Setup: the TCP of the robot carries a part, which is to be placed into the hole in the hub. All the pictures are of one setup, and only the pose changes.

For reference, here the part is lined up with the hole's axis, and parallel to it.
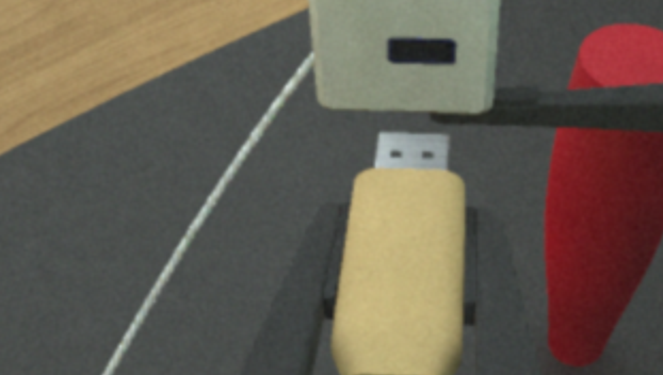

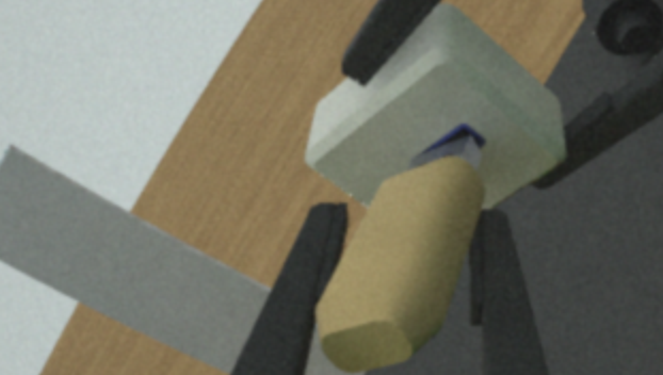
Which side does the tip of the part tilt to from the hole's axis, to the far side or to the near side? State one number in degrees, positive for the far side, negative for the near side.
+11

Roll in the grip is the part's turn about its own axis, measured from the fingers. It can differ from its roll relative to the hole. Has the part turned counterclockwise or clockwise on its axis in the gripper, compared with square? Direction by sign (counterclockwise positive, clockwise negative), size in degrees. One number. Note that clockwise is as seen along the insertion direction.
+30

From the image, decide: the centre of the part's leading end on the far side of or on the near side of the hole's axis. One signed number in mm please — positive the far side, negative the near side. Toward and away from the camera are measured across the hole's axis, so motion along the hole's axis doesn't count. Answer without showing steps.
0

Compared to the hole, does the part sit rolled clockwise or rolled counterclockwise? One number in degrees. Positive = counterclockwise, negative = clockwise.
-14

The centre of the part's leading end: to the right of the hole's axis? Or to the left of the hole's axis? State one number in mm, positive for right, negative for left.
0

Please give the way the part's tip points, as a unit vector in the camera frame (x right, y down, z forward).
[0.22, -0.51, 0.83]

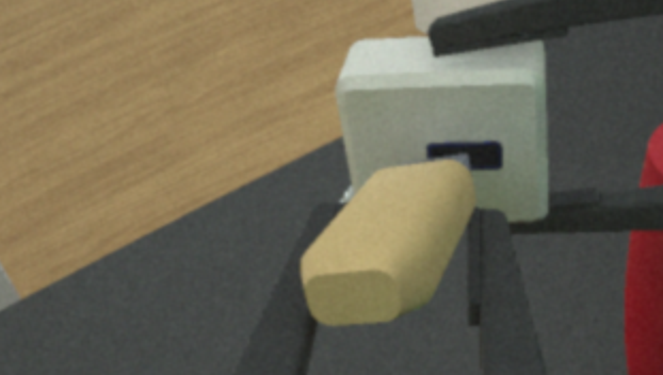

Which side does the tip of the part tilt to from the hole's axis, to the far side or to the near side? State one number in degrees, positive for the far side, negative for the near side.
+15

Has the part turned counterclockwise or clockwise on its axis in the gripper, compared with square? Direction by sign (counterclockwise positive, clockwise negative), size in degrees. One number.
+14

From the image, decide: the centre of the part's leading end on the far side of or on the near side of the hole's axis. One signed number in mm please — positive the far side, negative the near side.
+1

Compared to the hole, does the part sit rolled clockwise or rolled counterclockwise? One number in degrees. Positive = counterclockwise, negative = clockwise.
+9

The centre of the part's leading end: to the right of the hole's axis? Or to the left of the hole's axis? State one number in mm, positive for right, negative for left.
-5

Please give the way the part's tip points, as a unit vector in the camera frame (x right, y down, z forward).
[0.21, -0.32, 0.92]

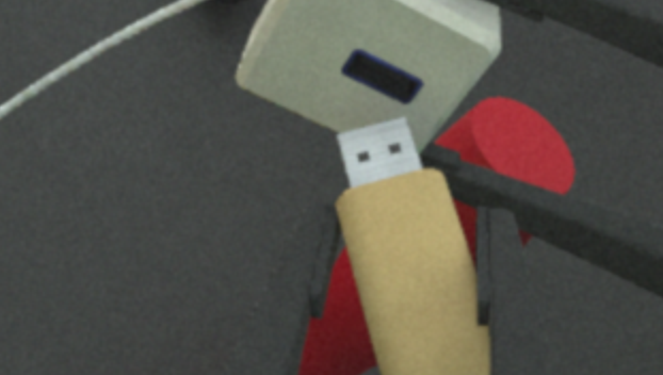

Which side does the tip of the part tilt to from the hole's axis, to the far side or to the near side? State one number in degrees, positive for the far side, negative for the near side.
-16

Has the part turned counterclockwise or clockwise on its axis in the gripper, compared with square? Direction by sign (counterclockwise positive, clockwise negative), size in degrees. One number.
+2

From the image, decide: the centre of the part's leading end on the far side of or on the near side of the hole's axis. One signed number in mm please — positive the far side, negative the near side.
+5

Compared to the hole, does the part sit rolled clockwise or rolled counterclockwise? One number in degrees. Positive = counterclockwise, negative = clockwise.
+35

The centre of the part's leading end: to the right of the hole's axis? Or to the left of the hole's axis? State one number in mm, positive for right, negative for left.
0

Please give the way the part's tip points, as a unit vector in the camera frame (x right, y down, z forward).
[-0.28, -0.84, 0.46]

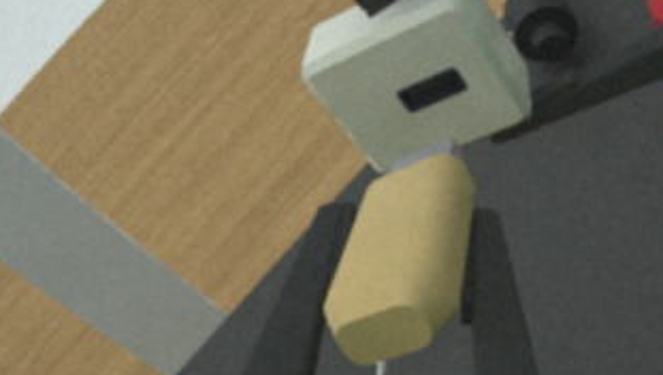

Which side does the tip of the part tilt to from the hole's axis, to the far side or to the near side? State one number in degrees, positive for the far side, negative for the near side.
+15

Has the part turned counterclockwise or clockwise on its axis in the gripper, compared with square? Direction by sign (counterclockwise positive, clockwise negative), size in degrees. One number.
+29

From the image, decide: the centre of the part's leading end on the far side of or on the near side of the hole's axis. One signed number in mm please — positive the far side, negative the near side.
-2

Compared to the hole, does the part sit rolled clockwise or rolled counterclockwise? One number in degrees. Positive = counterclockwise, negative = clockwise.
-1

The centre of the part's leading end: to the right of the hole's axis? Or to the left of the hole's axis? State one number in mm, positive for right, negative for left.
0

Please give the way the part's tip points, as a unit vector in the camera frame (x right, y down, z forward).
[0.11, -0.46, 0.88]

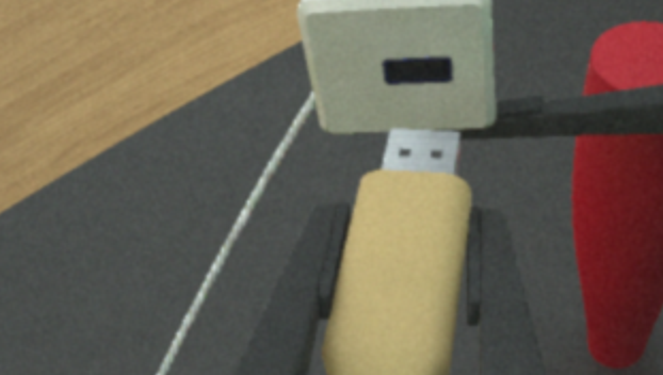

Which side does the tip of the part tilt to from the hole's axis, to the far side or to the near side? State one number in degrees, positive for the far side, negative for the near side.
-6

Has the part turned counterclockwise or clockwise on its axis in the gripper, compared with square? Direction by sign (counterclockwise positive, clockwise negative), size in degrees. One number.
+4

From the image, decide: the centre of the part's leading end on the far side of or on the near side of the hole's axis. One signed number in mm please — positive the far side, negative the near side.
-4

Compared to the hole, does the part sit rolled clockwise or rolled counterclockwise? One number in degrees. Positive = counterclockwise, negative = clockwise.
-2

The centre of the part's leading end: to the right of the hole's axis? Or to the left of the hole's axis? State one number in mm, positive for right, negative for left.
+2

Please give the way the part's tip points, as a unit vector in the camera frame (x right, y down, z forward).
[0.12, -0.75, 0.66]

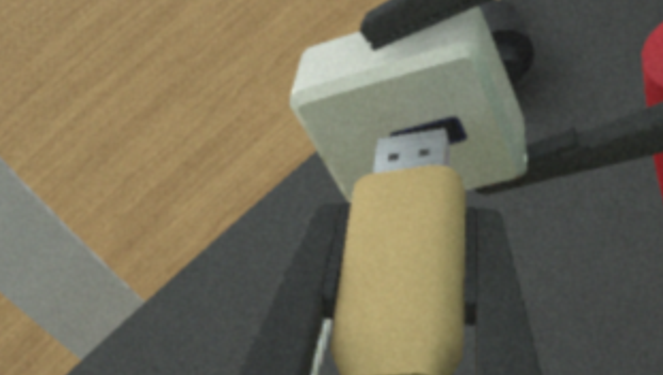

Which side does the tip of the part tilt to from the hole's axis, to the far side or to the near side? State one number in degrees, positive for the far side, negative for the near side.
0

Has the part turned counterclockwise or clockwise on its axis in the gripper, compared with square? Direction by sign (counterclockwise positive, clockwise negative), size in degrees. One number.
+13

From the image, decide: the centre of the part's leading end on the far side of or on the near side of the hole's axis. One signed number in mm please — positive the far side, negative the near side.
-6

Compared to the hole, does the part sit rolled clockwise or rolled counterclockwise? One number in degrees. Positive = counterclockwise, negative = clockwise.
-8

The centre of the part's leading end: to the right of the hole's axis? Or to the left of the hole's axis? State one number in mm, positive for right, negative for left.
-3

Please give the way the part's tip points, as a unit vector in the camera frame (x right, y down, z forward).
[0.03, -0.68, 0.73]

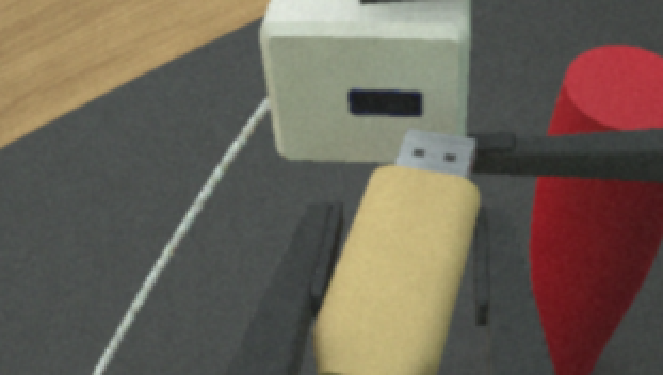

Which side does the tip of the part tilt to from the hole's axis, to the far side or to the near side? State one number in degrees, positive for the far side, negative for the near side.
-1

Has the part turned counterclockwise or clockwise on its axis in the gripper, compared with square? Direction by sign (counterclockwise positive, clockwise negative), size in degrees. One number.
0

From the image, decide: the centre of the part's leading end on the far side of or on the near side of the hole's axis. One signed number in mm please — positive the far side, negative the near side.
-2

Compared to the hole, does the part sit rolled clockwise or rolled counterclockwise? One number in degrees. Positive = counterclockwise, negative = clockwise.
0

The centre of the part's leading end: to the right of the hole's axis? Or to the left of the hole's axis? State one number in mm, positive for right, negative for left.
+11

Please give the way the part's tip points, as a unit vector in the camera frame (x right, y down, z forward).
[0.21, -0.69, 0.69]
